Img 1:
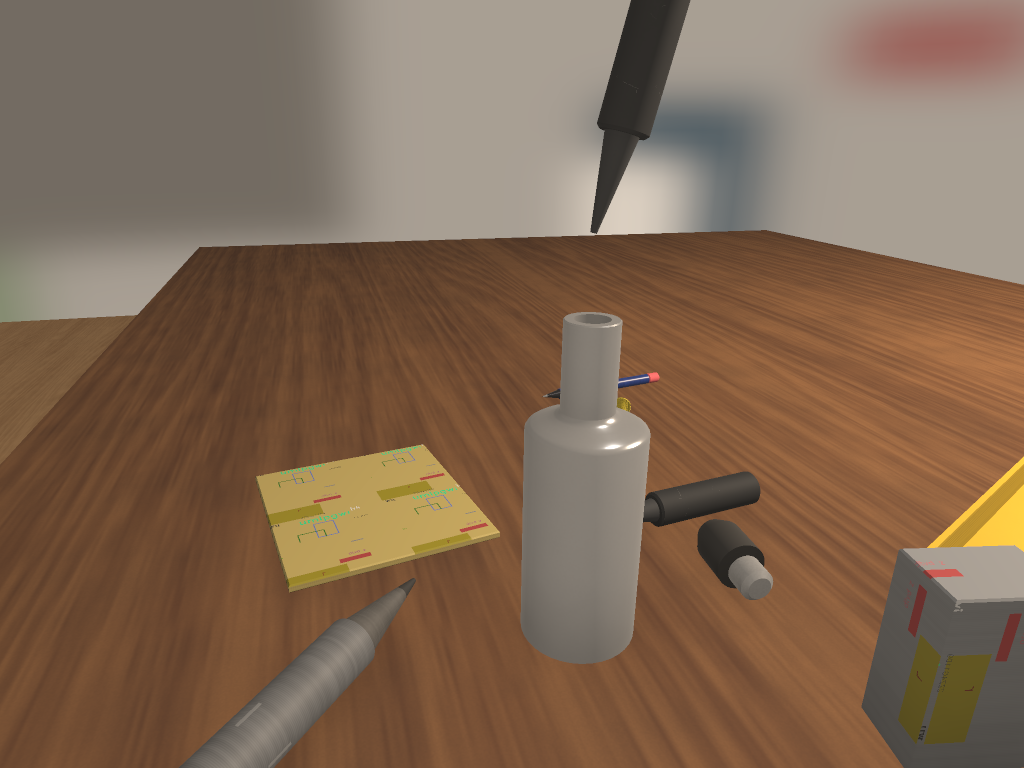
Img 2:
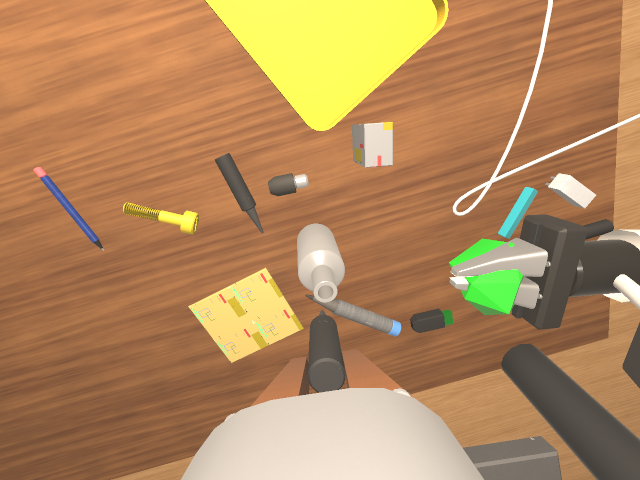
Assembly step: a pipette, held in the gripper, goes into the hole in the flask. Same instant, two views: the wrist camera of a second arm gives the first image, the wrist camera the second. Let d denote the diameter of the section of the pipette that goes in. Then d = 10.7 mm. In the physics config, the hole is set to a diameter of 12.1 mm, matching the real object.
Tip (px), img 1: (593, 232)
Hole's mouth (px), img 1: (592, 318)
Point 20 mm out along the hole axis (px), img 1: (596, 255)
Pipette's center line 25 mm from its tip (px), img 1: (617, 150)
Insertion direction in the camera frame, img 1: [-0.01, 0.94, 0.34]
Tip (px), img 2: (322, 311)
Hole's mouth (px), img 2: (325, 292)
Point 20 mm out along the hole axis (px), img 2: (328, 305)
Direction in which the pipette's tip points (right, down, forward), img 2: [-0.01, -0.09, 1.00]
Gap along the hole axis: 2.60 cm
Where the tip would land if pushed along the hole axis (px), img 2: (319, 293)
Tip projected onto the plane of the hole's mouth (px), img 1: (589, 315)
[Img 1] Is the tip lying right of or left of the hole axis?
Left
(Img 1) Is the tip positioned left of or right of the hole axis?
Left
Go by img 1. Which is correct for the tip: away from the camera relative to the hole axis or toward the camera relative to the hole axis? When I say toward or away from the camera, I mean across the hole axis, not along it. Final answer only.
Away
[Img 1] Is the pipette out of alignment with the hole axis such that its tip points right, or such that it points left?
Left
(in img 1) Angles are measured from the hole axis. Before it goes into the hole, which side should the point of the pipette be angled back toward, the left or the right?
It should be angled back toward the right.
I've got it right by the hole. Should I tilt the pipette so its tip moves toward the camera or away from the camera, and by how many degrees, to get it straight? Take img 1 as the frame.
Tip away from the camera, 5.3°
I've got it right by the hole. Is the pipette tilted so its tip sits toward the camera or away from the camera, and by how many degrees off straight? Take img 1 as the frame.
Tip toward the camera, 5.3°
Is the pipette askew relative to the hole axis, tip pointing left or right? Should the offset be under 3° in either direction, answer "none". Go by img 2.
none
